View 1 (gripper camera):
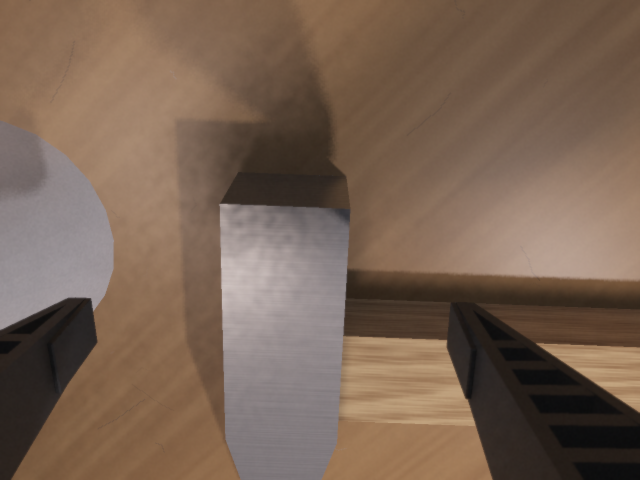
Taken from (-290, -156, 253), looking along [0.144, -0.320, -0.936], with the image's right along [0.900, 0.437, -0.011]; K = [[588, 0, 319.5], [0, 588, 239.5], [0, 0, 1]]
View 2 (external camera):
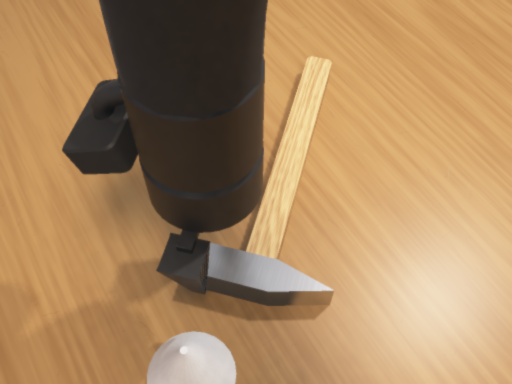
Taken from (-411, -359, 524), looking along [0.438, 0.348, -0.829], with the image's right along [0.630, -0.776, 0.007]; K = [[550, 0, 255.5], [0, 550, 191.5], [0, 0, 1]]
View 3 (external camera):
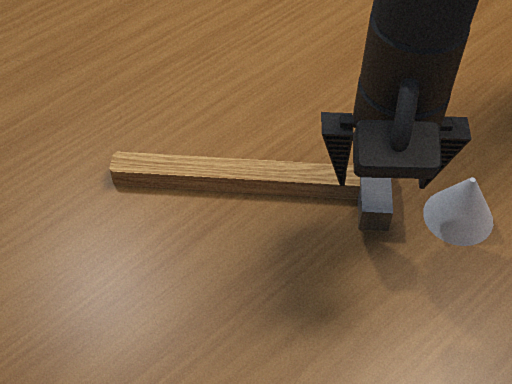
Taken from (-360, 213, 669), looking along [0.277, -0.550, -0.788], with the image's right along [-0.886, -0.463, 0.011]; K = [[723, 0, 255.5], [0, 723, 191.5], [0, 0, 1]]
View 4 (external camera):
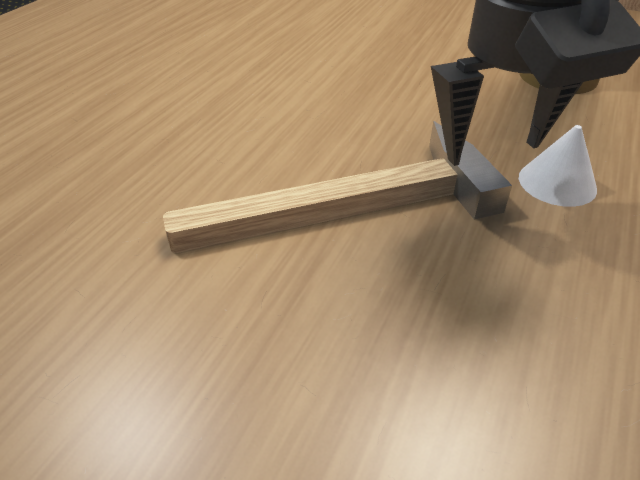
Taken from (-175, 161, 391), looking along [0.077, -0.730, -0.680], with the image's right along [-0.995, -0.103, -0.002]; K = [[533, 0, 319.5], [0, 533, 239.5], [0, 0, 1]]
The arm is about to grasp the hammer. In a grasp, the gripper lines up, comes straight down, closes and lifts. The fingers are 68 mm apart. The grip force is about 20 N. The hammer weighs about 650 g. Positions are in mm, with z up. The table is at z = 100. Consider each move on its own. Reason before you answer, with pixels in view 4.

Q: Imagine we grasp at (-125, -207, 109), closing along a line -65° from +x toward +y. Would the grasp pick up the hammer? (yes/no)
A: Open fingertips: (295, 166) and (320, 211)
Their height above the table: 9 mm
Way in: a finger hits the hammer at (315, 200).
Answer: no

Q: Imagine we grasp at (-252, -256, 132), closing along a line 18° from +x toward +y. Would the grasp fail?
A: Open fingertips: (418, 146) and (490, 137)
Their height above the table: 32 mm
Way in: clear.
Between the pads: nothing. They close 4 mm short of it.
Answer: Yes.
